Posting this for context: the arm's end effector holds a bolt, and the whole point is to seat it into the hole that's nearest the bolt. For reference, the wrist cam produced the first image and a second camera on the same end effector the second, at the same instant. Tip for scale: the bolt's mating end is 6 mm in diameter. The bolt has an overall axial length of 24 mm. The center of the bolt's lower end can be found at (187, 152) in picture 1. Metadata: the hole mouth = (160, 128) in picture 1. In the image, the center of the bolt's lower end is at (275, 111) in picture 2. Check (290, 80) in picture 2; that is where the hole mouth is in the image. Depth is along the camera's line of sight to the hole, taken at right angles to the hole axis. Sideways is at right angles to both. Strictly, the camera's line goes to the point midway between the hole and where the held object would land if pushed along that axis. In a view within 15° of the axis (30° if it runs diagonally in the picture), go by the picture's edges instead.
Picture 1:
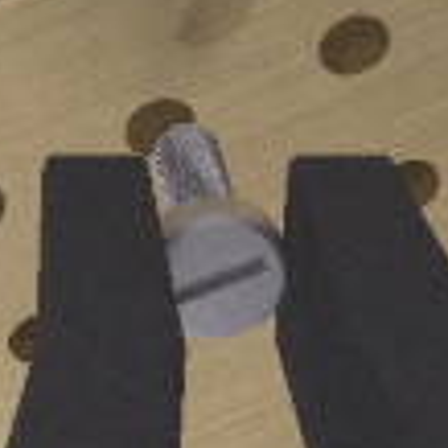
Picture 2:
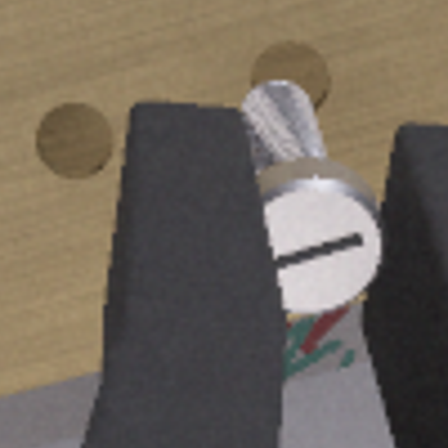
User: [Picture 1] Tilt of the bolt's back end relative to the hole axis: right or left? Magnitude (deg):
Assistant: left, 3.5°

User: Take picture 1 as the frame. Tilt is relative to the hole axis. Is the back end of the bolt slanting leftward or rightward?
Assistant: It slants leftward.

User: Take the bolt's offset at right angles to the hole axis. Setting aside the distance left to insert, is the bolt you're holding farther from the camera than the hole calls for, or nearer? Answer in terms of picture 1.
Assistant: Nearer

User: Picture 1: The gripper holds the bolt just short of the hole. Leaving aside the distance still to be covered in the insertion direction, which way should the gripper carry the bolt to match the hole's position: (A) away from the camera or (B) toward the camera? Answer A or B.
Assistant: A

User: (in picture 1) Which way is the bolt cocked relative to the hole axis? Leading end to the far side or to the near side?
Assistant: far side

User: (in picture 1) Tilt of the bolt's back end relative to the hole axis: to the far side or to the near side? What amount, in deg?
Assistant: near side, 15.0°
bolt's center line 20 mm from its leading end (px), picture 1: (213, 259)
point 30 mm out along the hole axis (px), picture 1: (247, 352)
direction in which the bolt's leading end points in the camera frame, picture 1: [-0.01, -0.44, 0.90]
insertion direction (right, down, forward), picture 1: [-0.16, -0.62, 0.77]
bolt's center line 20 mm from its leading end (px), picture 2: (304, 227)
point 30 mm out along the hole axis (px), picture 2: (286, 162)
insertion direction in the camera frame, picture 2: [0.12, -0.22, 0.97]
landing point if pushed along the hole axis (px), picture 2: (276, 97)
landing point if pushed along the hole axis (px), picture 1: (171, 113)
